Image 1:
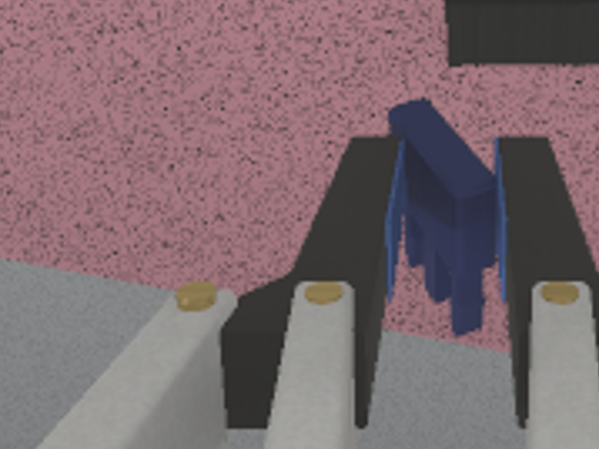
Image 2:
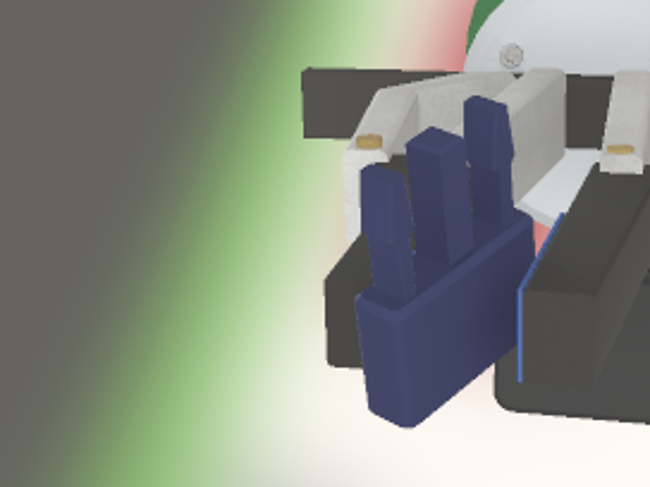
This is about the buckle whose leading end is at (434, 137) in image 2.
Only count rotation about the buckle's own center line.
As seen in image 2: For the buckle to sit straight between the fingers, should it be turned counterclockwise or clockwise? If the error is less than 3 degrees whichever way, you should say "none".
Counterclockwise
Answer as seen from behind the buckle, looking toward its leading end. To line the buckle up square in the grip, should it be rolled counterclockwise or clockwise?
Clockwise
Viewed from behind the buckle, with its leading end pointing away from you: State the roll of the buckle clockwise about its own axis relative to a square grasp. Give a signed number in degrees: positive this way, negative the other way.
-28
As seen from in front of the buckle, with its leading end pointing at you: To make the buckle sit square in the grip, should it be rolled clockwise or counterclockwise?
Counterclockwise
